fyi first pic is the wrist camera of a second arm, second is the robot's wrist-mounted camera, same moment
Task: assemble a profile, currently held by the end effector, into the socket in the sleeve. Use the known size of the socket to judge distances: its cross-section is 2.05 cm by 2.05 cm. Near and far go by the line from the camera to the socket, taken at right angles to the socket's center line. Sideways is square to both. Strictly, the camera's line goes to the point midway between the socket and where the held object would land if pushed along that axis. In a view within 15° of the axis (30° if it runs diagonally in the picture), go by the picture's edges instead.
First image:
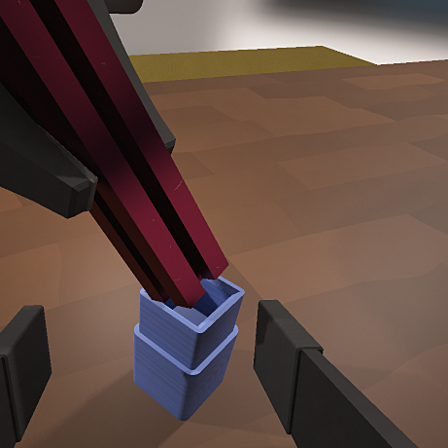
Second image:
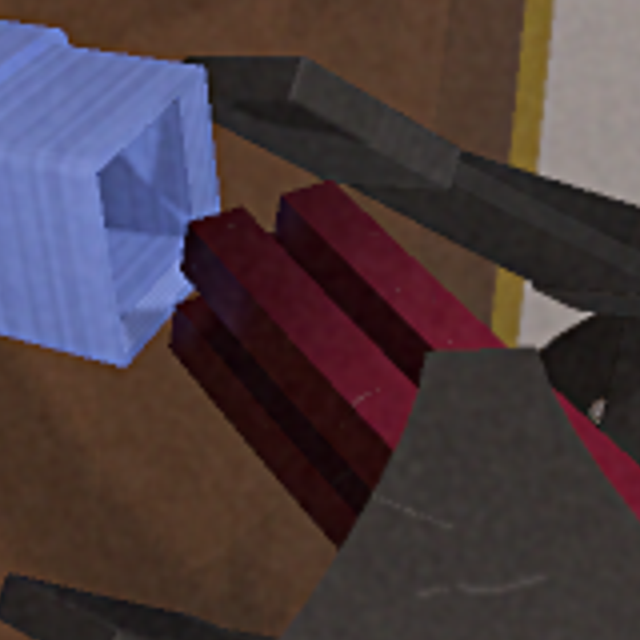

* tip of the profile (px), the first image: (189, 282)
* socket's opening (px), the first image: (192, 291)
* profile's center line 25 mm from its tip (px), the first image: (149, 220)
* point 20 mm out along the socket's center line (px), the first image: (200, 246)
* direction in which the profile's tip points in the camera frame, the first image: [0.50, 0.72, 0.47]
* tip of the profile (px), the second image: (249, 264)
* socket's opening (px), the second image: (162, 213)
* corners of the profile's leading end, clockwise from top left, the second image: (186, 221), (331, 178), (305, 301), (168, 347)
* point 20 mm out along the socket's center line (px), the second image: (319, 242)
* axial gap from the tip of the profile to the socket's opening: 10 mm
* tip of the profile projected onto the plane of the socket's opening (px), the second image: (176, 250)
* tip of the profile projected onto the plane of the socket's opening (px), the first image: (186, 303)

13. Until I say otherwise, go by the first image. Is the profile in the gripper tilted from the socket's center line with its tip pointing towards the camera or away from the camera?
towards

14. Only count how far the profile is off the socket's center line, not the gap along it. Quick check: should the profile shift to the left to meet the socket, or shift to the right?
It should shift to the right.

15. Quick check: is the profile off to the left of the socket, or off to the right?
It's off to the left.

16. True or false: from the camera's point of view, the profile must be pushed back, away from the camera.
True

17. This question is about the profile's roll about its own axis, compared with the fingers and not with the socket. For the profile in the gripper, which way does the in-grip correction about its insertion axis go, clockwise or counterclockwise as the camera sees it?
counterclockwise

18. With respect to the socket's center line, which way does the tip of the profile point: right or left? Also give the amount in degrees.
34° right

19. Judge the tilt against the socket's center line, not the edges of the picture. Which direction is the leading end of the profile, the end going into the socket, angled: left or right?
right
